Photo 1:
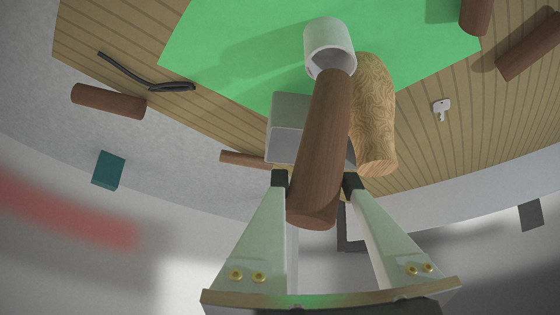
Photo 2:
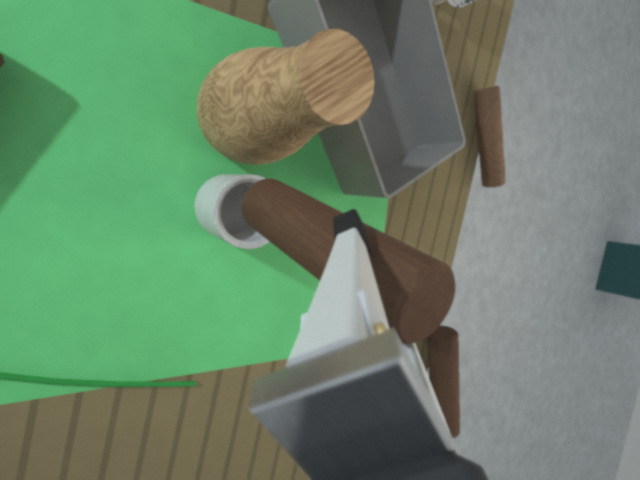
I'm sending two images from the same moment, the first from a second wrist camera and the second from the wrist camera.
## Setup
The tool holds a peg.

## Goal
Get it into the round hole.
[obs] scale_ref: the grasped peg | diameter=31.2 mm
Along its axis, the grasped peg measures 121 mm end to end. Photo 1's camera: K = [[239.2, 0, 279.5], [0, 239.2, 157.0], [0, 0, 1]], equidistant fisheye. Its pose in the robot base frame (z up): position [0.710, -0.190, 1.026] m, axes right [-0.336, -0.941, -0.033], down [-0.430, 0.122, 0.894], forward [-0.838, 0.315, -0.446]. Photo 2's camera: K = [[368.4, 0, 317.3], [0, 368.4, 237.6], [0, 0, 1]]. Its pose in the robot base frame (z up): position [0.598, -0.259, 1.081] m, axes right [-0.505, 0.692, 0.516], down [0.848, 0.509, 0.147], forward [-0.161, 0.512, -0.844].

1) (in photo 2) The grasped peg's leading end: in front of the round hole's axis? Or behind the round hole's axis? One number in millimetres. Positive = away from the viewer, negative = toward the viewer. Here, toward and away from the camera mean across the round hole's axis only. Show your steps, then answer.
Photo 2: tip at [265, 203], round hole at [251, 212]
Photo 1: tip at [334, 81], round hole at [331, 65]
Let g be the gap along the axis, d the offset away from photo 2's camera, and s the offset downward in photo 2
s ≈ -6.6 mm
In photo 2 it looks 6.7 mm out along the axis: 0.37 g + 0.93 d + 0.04 s = 6.7
In photo 1 it looks 13.6 mm out along the axis: 0.67 g + 0.33 d - 0.67 s = 13.6
Solving: g = 12.4 mm, d = 2.5 mm
Answer: 2.5
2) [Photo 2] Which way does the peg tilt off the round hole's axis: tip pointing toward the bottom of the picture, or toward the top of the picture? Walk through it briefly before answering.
Tip at [265, 203]
50 mm back along its center line: [312, 233]
If it were straight, that would be at [307, 211]
The difference has a component of 21.0 px toward the bottom of the picture
At about 2.12 px/mm, that's 21.0 / 2.12 = 9.9 mm
Its tail end leans asin(9.9 / 50) = 11° that way, so its tip points toward the top of the picture
Answer: Up
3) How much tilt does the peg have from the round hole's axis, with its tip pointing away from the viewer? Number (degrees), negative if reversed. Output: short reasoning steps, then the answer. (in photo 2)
Tip at [265, 203]
50 mm back along its center line: [312, 233]
If it were straight, that would be at [307, 211]
The difference has a component of 10.5 px away from the viewer
At about 1.82 px/mm, that's 10.5 / 1.82 = 5.8 mm
Its tail end leans asin(5.8 / 50) = 7° that way, so its tip points toward the viewer
Answer: -7
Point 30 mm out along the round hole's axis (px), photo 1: [335, 91]
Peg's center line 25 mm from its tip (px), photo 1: [331, 101]
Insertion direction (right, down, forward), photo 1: [0.03, -0.89, 0.45]
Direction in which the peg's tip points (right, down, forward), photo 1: [0.25, -0.83, 0.49]
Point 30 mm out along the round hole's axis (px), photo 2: [271, 217]
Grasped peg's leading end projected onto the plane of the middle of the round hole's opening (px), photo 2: [257, 202]
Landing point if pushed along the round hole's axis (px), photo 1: [332, 71]
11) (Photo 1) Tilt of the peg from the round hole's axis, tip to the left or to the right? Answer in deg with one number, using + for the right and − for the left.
11
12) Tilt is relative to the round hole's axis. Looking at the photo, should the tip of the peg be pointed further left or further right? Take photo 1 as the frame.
It should be pointed further left.
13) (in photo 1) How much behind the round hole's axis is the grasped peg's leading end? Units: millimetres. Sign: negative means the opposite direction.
7.1
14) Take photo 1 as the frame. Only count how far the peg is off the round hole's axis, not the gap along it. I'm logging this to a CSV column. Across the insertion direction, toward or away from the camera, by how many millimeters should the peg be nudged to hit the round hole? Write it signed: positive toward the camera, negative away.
7.1
